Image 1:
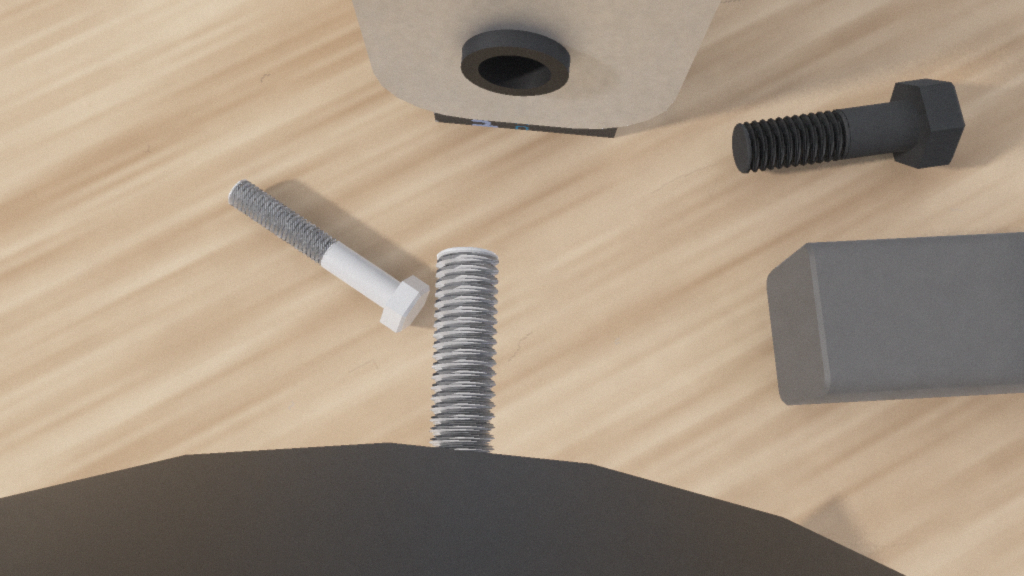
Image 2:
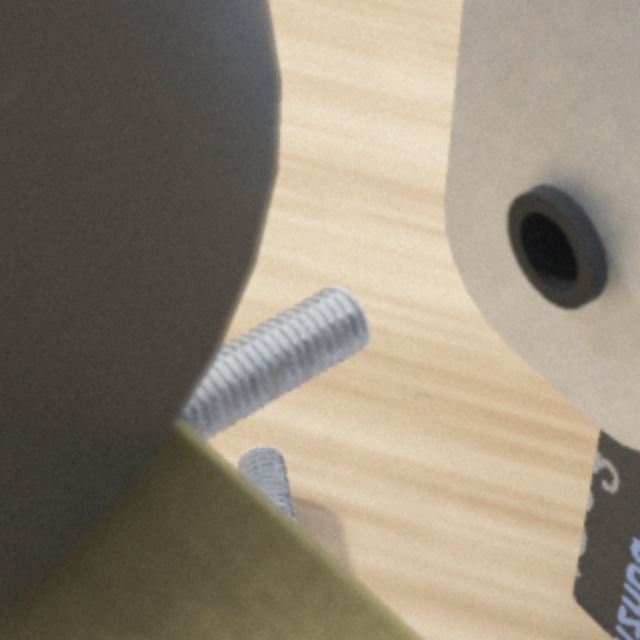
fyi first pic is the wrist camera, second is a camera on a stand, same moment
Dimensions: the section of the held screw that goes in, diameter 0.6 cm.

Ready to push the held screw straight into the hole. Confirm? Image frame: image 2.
Not yet. Swing the held screw's rear end 5° away from the viewer, pivoting on its leading end. Shift the held screw 3.0 mm toward the bottom of the picture. Then guide it straight in.
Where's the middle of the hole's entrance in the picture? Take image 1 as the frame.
(514,72)
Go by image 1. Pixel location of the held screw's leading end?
(467,255)
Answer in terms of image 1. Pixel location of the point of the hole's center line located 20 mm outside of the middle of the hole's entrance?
(495,266)
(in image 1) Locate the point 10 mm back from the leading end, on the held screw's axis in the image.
(464,361)
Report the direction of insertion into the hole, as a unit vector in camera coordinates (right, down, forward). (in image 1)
[0.09, -0.97, 0.21]
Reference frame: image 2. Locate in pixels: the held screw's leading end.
(347,316)
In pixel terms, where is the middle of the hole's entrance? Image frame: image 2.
(548,251)
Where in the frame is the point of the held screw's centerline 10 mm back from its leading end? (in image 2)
(253,370)
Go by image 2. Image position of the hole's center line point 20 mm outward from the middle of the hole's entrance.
(362,351)
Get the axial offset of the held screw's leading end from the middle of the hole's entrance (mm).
19.6
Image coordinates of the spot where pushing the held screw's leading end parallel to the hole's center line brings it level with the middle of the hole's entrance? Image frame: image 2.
(529,221)
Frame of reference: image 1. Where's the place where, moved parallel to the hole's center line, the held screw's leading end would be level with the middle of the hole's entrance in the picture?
(488,63)
